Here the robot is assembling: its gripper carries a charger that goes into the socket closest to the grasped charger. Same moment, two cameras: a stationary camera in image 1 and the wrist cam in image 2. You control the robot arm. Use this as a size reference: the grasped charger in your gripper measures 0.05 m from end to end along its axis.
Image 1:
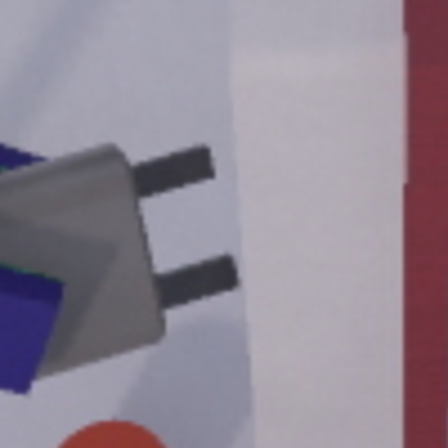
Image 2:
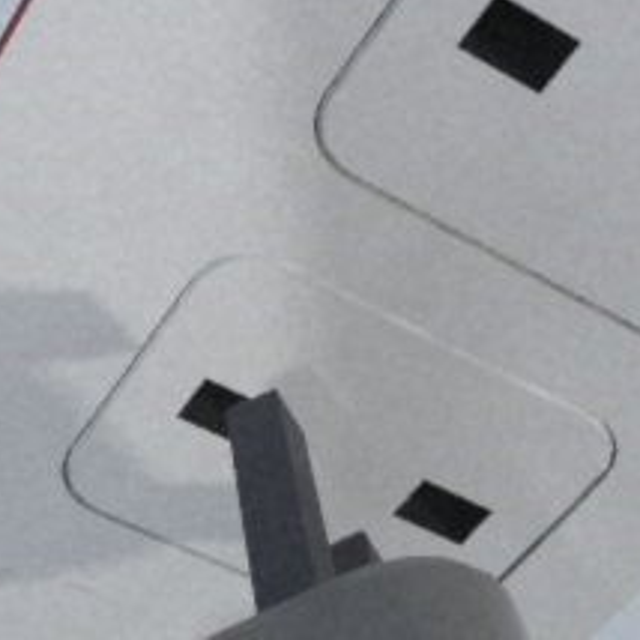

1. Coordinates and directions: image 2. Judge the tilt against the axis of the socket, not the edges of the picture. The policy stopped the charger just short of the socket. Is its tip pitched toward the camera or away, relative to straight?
Its tip is pitched toward the camera.

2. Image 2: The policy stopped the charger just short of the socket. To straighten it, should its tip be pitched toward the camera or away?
Its tip should be pitched away from the camera.

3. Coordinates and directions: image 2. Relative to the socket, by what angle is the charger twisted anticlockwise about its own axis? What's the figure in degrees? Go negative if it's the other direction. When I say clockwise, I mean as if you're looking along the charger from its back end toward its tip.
-39

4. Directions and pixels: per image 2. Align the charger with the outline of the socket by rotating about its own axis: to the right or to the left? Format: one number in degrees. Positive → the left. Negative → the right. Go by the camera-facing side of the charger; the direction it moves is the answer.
+39

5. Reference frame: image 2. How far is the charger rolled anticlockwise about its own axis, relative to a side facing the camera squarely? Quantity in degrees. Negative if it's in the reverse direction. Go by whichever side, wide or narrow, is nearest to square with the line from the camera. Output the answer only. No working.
+12

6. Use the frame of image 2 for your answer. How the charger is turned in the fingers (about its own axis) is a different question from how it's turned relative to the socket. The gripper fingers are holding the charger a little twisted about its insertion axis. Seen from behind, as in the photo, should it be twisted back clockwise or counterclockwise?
Clockwise

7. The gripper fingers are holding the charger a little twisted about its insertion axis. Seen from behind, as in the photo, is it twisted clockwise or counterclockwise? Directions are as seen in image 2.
Counterclockwise

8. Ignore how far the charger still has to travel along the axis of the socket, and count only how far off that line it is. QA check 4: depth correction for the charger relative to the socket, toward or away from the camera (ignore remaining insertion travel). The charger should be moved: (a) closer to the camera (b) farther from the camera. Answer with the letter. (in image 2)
b

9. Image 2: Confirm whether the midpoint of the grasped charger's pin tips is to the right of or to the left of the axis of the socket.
Left

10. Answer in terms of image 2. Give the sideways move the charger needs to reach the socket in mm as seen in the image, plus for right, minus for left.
+2.2 mm

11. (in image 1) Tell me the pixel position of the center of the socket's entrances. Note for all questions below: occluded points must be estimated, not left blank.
(253, 237)

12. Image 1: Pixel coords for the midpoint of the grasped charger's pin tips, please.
(223, 214)

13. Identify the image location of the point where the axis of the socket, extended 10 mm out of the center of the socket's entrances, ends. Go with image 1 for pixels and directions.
(201, 239)

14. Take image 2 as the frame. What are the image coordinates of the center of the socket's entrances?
(338, 465)

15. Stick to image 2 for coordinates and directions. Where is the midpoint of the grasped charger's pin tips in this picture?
(311, 489)

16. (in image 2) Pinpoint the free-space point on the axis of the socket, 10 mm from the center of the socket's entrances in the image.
(334, 576)

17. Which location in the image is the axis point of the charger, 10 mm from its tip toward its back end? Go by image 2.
(340, 620)

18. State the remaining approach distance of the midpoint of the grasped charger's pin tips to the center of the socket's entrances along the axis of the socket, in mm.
5.7 mm

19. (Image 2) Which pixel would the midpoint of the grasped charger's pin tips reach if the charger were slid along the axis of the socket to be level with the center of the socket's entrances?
(315, 430)

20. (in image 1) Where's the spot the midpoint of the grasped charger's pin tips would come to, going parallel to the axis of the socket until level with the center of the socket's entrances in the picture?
(252, 213)
